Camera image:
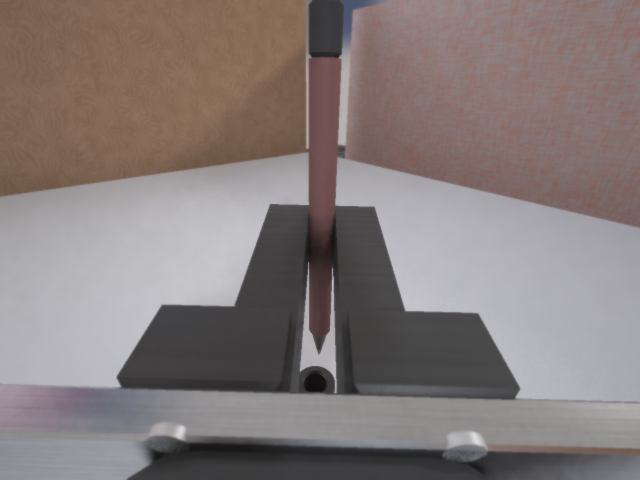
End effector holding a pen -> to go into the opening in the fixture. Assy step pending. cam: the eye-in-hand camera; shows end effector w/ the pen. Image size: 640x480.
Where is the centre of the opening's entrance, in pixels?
(315, 382)
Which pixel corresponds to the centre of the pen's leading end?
(319, 353)
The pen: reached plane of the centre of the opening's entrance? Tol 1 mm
no
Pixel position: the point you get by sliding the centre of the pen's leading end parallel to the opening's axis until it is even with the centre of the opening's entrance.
(318, 364)
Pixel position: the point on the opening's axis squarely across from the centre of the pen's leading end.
(315, 371)
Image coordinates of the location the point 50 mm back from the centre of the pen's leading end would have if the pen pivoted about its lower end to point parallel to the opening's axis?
(321, 238)
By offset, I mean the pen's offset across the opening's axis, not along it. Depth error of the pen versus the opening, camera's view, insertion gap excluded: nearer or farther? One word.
farther
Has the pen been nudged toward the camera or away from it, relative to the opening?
Away from it
